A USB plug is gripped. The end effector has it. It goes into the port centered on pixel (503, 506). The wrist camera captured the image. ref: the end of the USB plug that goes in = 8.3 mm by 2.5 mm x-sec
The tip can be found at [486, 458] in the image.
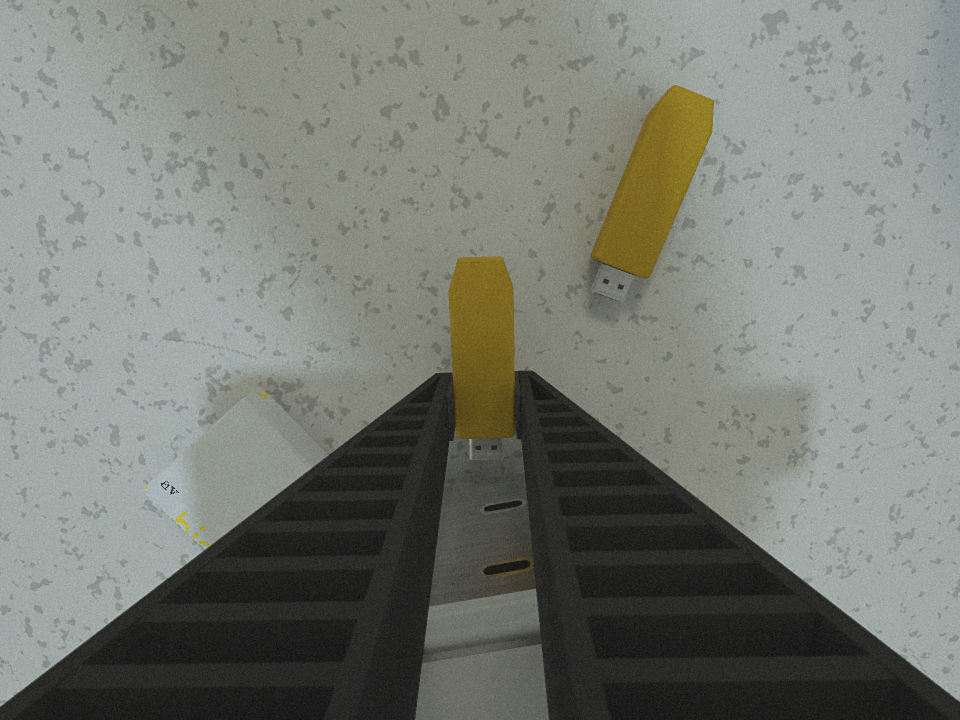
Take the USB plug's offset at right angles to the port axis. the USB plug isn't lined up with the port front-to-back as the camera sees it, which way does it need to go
forward, toward the camera
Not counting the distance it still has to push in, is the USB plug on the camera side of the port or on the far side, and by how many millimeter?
On the far side, 9 mm.
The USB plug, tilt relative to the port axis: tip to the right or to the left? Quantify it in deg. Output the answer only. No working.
9° left
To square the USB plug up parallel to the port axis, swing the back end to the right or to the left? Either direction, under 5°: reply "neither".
Left
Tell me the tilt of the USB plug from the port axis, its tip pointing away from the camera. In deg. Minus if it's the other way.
7
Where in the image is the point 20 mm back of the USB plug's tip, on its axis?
[484, 377]
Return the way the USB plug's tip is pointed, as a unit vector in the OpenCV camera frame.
[0.03, 0.95, 0.32]
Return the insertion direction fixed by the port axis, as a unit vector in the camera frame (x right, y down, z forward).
[0.19, 0.96, 0.22]
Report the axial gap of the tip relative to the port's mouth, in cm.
0.8
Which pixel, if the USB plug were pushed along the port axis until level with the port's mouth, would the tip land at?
[493, 490]
